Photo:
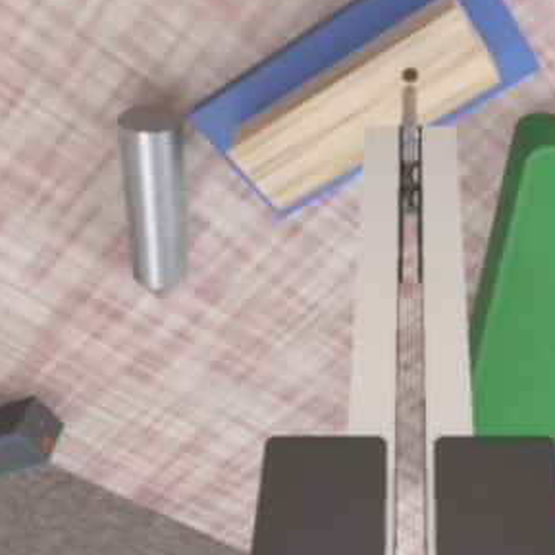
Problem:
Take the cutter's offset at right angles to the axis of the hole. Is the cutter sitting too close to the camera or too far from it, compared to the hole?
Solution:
Too far
